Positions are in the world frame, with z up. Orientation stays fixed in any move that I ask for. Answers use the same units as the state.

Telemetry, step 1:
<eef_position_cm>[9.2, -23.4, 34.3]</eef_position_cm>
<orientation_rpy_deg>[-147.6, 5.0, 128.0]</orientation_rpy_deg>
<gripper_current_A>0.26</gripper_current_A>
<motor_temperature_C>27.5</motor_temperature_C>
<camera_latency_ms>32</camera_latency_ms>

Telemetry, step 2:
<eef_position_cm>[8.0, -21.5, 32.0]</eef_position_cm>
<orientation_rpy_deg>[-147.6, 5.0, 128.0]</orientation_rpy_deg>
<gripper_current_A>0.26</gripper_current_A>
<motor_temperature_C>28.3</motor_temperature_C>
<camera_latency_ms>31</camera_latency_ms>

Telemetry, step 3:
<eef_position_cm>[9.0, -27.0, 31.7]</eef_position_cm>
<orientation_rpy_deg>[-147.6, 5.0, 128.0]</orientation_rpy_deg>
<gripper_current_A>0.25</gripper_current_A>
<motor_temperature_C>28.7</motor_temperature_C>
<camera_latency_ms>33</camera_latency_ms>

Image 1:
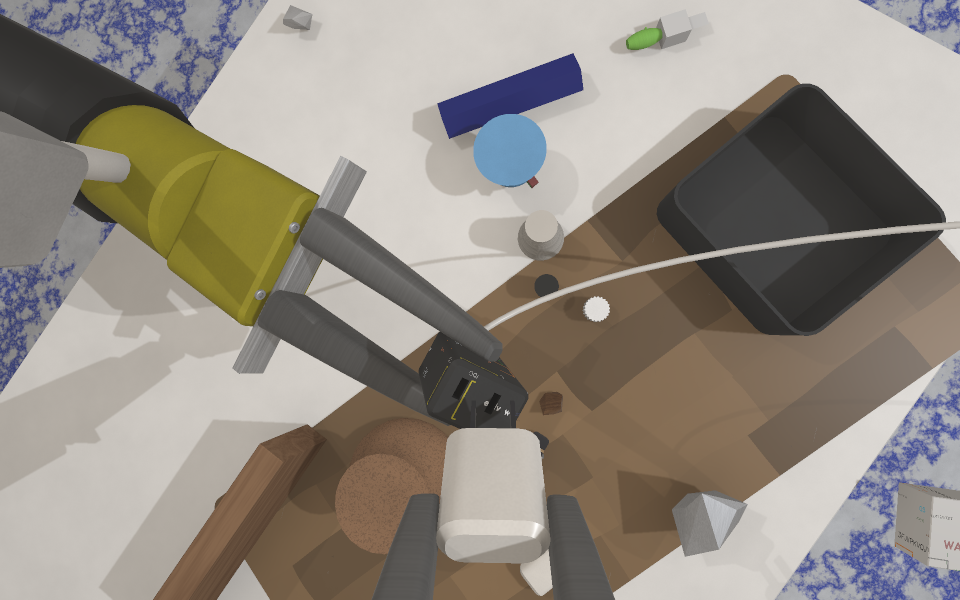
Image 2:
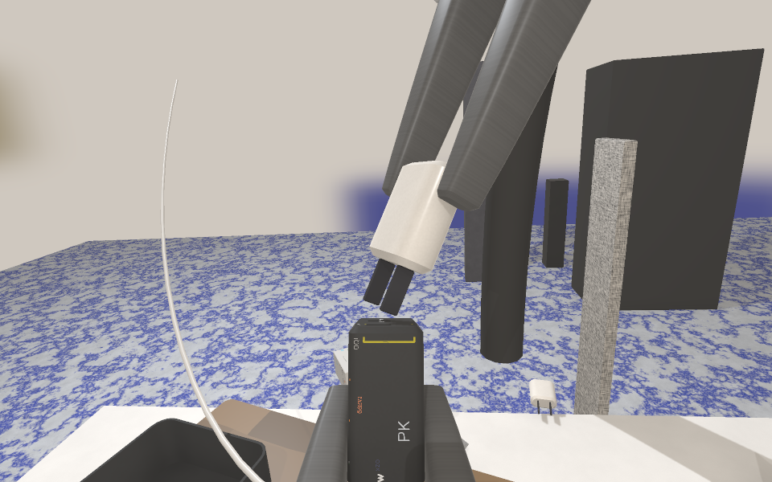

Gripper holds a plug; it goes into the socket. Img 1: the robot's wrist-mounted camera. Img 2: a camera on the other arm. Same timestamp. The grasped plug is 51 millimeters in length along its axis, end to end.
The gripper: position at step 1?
[9.2, -23.4, 34.3]
